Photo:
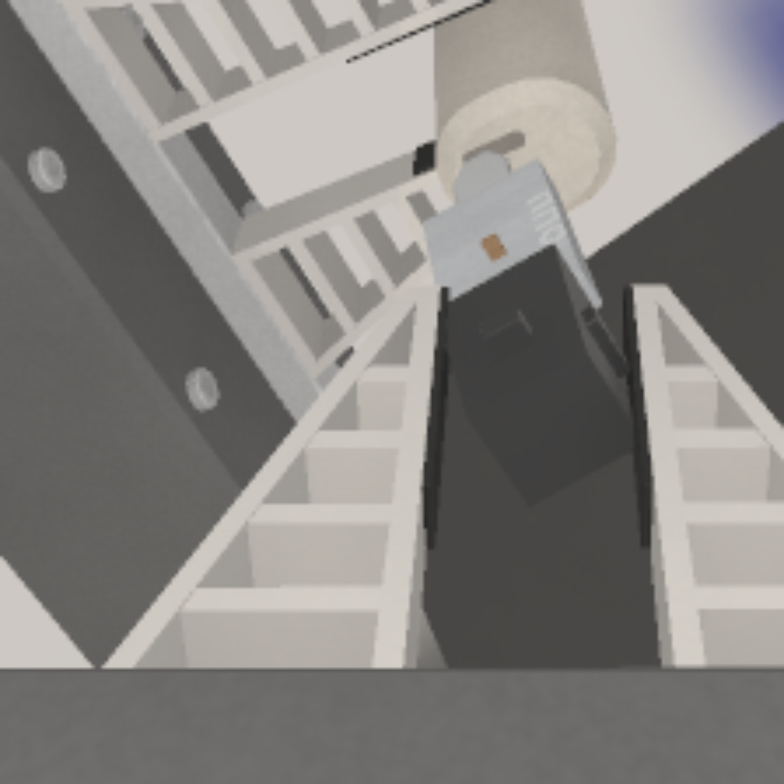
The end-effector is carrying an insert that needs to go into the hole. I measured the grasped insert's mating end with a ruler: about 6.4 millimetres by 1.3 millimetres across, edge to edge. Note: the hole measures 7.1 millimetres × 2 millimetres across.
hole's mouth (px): (493, 149)
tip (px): (476, 159)
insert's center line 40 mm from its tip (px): (546, 392)
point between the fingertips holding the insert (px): (536, 314)
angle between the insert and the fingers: 11°
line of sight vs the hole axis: 29°
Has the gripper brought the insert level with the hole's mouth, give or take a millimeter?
yes
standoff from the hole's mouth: 0.3 mm
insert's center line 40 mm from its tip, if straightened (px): (492, 415)
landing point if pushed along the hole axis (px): (476, 158)
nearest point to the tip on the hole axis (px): (494, 151)
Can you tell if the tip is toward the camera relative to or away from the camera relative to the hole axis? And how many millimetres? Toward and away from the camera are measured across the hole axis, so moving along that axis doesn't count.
away, 0.8 mm
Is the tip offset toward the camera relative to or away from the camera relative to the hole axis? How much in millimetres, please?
away, 0.8 mm
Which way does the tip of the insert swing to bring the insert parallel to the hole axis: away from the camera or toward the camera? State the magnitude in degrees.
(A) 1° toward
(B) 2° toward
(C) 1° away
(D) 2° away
B
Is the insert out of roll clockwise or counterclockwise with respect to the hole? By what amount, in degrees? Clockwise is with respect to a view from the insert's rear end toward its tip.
counterclockwise, 2°
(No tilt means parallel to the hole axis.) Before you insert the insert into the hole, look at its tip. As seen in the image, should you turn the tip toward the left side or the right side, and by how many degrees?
The right side, 6 degrees
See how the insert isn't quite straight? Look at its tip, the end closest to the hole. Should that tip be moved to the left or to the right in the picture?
Right
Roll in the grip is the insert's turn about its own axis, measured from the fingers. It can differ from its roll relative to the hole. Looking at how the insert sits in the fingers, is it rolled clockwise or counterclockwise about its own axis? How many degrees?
counterclockwise, 28°
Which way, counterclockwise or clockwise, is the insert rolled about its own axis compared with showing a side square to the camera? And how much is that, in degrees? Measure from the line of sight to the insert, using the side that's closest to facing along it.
counterclockwise, 14°
